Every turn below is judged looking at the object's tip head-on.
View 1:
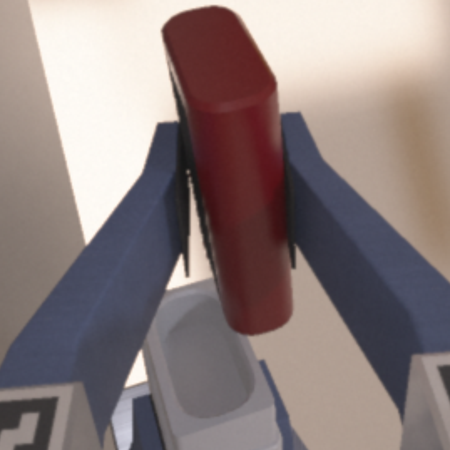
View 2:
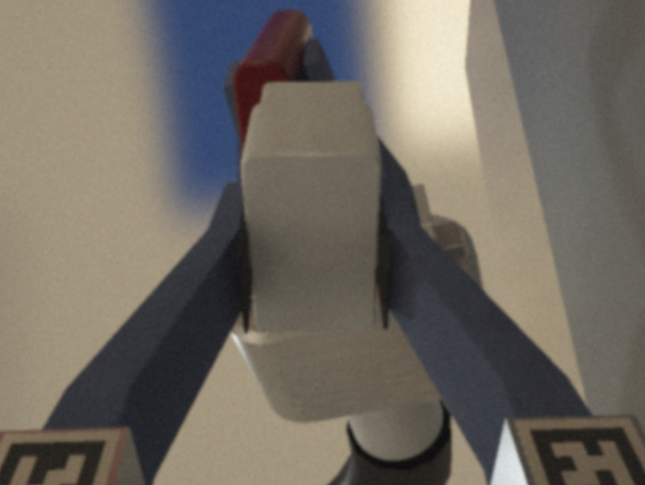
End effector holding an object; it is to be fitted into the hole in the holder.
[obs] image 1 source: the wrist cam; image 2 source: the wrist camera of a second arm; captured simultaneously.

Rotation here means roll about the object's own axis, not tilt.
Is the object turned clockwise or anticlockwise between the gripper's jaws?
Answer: clockwise
